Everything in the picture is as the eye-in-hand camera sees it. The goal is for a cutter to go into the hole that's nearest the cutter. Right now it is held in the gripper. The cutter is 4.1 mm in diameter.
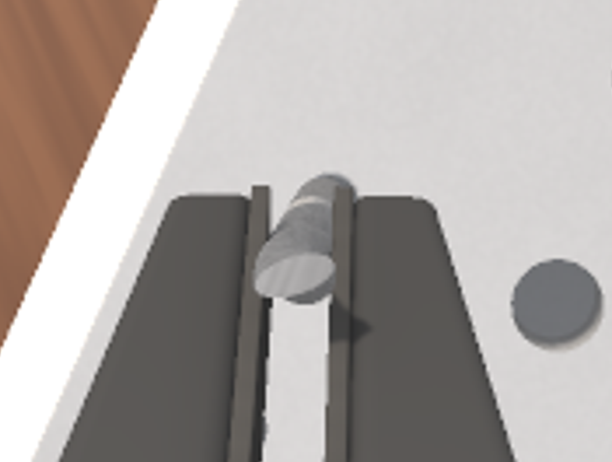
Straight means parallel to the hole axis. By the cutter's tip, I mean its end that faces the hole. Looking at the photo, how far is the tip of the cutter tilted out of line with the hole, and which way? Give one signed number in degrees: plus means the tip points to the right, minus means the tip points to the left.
-2.9°
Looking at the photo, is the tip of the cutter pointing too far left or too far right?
It's pointing too far left.
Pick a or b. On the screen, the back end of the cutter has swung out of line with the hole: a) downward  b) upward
a
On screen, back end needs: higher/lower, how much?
Higher, 2.2°
